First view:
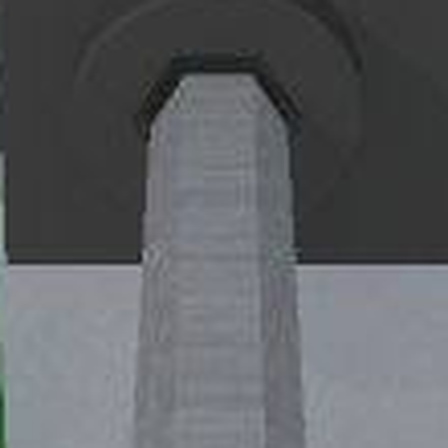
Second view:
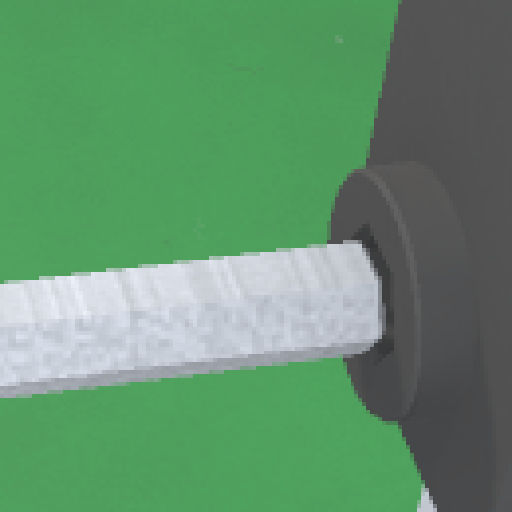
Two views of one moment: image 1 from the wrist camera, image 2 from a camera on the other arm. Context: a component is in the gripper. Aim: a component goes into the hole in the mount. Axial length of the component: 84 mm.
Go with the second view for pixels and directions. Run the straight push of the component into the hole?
Yes. It's lined up and straight, so push it straight in.
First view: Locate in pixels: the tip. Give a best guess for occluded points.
(218, 123)
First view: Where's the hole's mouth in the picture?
(217, 121)
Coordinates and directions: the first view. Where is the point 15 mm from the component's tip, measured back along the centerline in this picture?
(218, 262)
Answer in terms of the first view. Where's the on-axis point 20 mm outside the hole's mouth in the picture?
(217, 315)
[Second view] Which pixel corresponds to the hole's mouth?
(369, 296)
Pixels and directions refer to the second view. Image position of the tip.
(367, 297)
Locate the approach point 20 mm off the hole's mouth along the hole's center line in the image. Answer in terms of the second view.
(123, 326)
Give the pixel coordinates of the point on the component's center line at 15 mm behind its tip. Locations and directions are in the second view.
(183, 319)
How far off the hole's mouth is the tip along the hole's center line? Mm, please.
0.2 mm
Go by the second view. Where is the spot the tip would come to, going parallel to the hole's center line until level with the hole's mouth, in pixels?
(369, 297)
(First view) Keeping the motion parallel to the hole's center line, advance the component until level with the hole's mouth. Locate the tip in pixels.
(218, 121)
